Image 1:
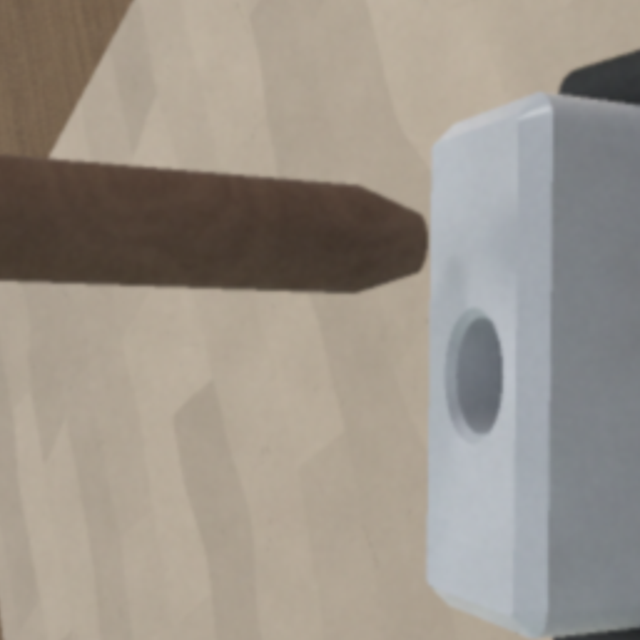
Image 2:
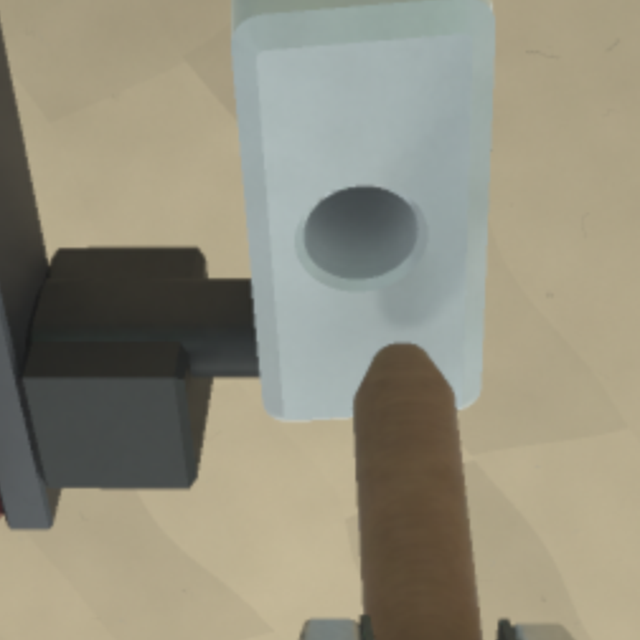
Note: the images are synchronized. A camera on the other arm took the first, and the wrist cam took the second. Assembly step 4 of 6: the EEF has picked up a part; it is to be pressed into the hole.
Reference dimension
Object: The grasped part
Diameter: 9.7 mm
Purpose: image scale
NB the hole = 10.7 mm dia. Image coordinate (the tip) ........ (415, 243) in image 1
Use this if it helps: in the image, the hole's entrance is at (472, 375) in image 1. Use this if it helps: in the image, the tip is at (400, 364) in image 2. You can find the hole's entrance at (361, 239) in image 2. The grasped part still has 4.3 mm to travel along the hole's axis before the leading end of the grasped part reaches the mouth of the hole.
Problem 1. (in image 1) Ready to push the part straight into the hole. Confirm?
No. Shift the part 0.0118 m down in the image and 0.0038 m towards the camera. Then push it straight in.

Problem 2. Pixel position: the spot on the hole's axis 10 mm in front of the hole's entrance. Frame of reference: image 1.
(367, 375)

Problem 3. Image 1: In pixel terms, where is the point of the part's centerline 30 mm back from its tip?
(59, 221)

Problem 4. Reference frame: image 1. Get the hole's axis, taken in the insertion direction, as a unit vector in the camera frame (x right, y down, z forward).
[0.85, 0.01, 0.52]

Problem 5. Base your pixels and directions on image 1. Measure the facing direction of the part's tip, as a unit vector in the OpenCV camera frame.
[0.84, 0.01, 0.53]

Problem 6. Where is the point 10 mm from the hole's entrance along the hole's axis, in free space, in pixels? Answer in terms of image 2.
(367, 307)

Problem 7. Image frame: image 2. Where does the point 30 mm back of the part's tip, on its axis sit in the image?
(419, 596)

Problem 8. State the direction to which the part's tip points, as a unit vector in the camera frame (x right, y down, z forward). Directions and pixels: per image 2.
[0.04, -0.74, 0.68]

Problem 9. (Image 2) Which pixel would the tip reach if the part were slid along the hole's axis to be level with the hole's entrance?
(397, 335)

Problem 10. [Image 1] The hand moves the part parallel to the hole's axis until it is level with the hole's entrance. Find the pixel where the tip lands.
(459, 246)

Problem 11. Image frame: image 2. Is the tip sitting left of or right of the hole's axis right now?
right

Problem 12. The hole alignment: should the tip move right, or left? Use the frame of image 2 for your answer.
left
